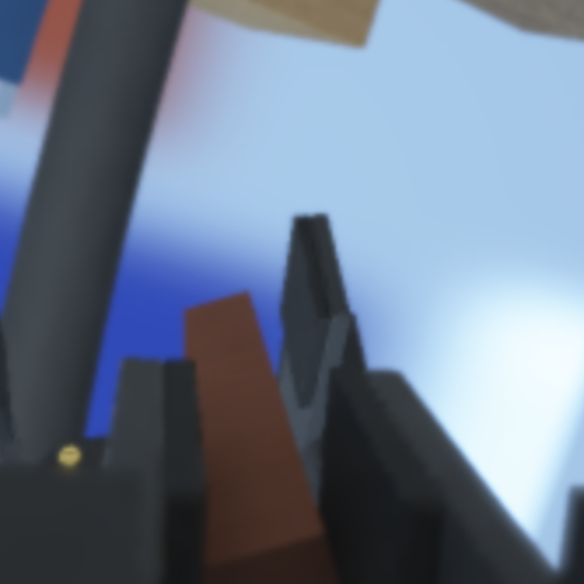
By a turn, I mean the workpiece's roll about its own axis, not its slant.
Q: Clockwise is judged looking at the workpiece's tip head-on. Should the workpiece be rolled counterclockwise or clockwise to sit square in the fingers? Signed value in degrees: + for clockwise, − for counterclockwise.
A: -20
